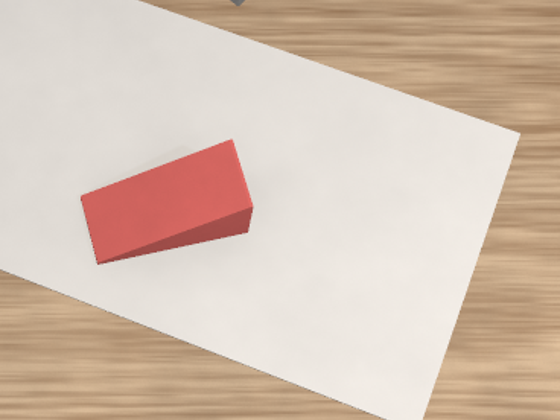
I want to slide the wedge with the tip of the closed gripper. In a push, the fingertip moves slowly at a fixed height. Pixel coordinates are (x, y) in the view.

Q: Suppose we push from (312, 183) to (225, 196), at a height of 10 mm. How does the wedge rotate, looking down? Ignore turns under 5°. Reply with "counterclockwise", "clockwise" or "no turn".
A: no turn
